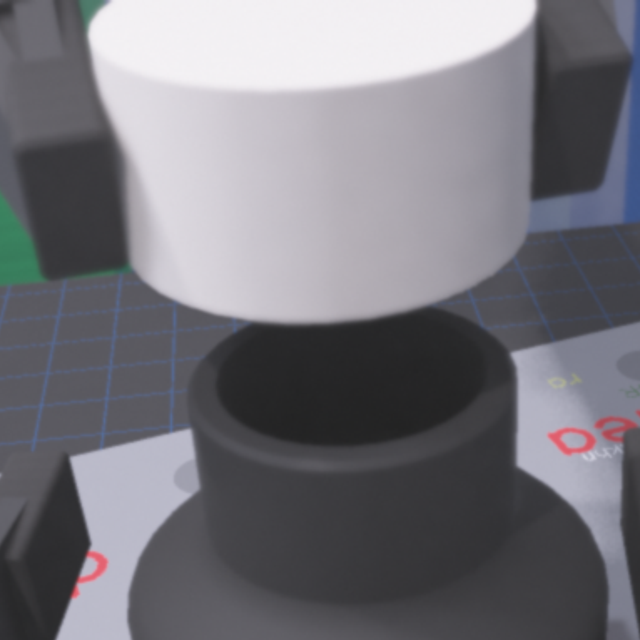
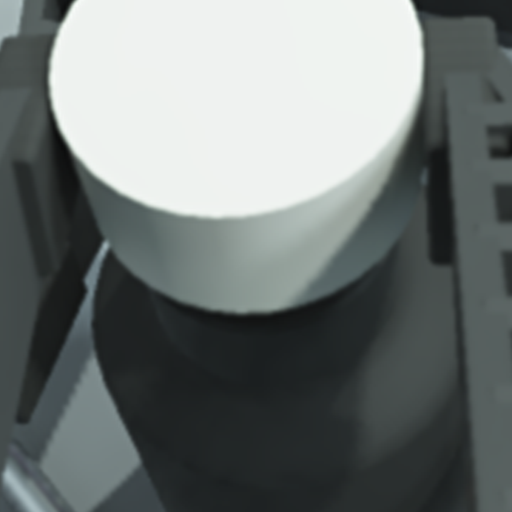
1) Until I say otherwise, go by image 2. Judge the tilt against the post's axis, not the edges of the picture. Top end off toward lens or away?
away
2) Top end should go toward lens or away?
toward
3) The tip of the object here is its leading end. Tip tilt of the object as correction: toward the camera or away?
As correction, the tip should be tilted 2° away from the camera.
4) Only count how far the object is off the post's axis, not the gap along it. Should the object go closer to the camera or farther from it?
Farther
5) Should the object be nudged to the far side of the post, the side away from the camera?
Yes
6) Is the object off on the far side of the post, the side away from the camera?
No
